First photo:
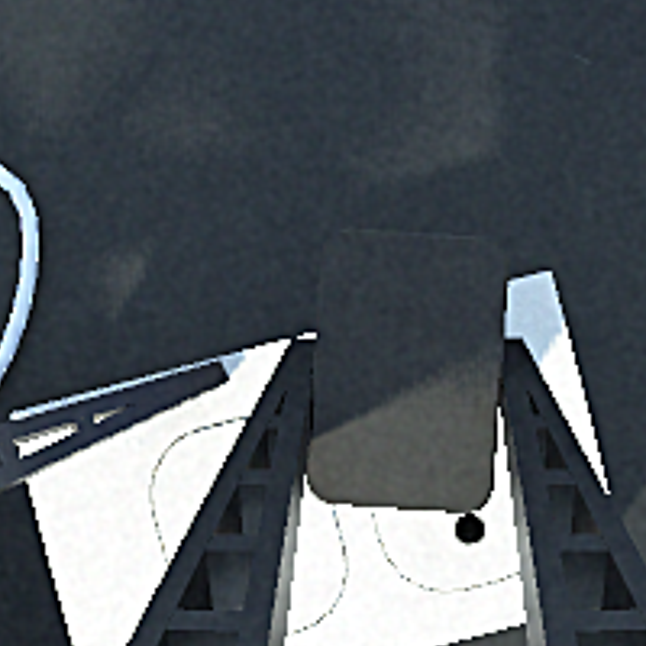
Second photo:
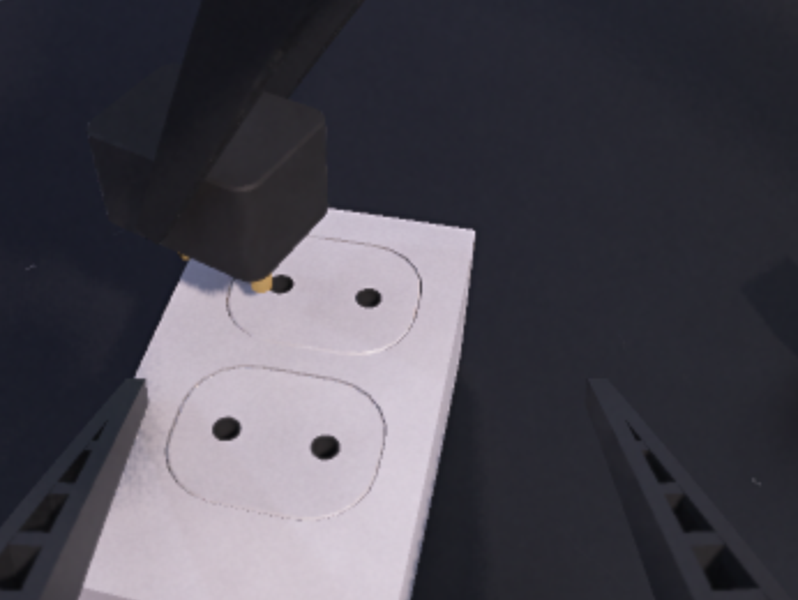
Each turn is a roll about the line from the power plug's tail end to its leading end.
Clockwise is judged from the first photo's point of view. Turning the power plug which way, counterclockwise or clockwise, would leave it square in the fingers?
counterclockwise
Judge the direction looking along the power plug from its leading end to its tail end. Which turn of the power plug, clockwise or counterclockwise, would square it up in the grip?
clockwise
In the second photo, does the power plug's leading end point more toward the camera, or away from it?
away
